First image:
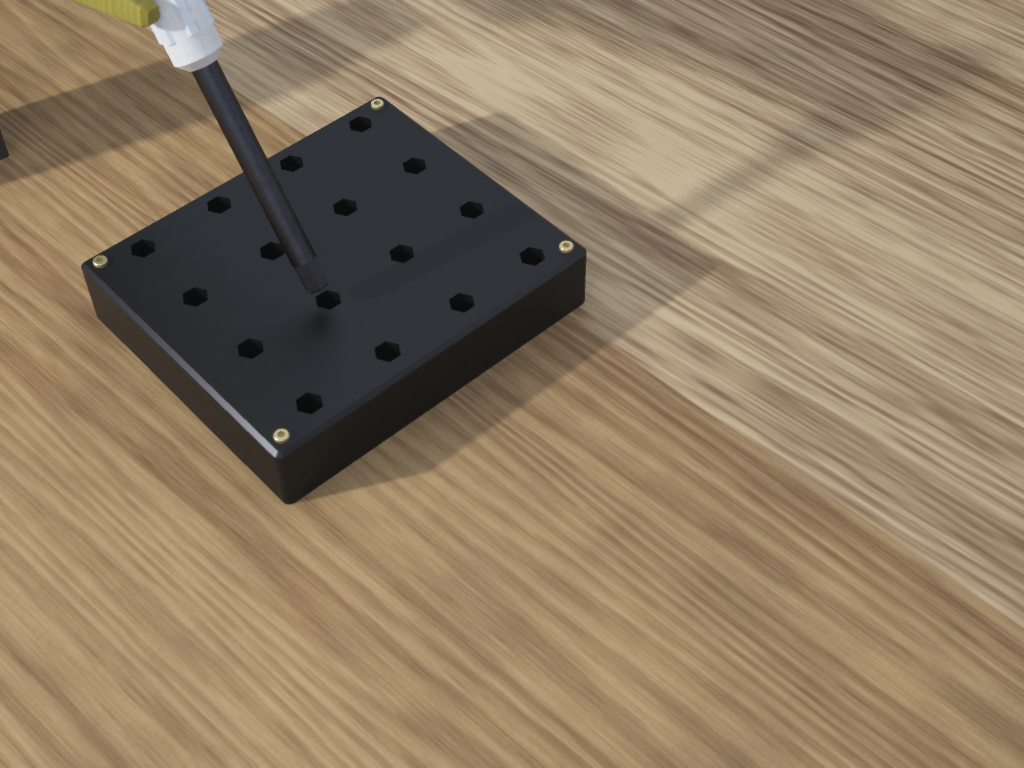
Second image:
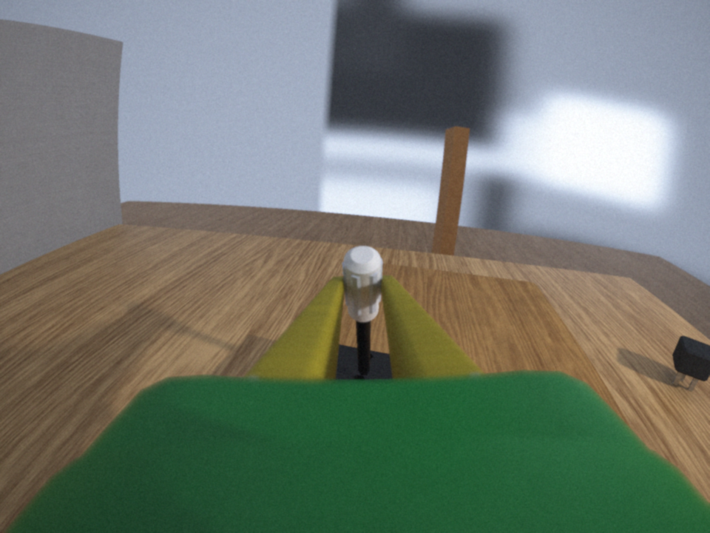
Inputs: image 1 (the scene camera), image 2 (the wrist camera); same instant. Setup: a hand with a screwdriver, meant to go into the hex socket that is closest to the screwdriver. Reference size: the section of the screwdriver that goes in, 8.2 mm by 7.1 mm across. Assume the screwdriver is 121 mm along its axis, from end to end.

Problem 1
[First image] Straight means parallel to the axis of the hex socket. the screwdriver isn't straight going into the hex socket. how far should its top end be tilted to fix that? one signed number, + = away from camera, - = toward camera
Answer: -25°
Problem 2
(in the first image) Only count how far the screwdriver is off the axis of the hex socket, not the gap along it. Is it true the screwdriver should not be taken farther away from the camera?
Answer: No
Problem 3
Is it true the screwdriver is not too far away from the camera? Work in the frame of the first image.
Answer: Yes
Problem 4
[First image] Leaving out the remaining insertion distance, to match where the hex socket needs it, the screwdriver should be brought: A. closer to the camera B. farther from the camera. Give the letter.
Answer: B
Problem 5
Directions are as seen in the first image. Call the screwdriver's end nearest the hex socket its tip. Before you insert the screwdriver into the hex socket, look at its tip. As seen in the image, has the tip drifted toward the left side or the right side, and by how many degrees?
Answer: The right side, 17 degrees
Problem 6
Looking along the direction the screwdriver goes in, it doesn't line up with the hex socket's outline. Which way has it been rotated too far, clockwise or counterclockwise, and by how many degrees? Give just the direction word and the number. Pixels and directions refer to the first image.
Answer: counterclockwise 15
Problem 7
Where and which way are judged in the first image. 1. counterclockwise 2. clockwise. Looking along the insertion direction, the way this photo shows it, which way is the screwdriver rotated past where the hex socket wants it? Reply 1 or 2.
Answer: 1
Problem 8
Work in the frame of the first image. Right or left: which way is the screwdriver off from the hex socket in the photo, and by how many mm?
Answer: Left, 3 mm
